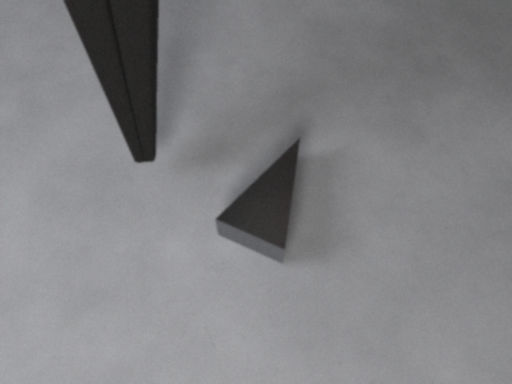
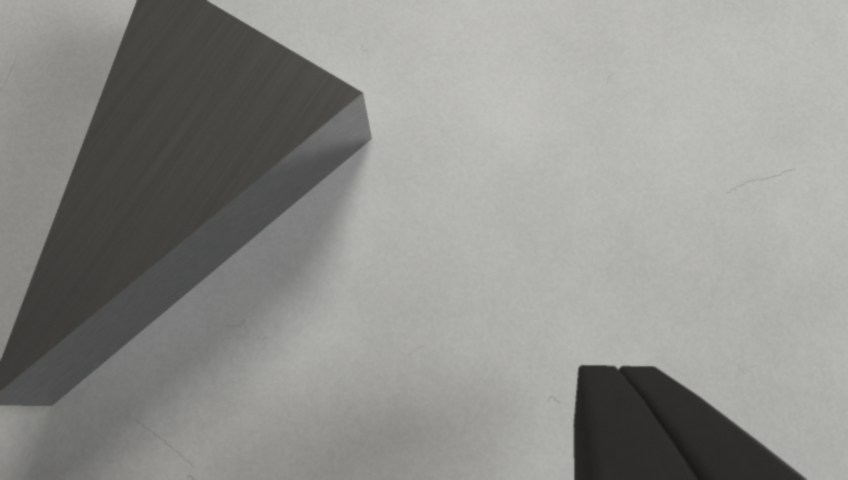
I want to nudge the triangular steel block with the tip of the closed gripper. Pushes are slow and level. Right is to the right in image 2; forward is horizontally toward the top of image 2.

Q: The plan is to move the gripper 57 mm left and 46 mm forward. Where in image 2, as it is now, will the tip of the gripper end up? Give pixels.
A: (252, 108)

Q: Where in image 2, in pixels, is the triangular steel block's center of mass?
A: (190, 166)

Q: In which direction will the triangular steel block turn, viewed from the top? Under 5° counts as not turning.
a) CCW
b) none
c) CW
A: a
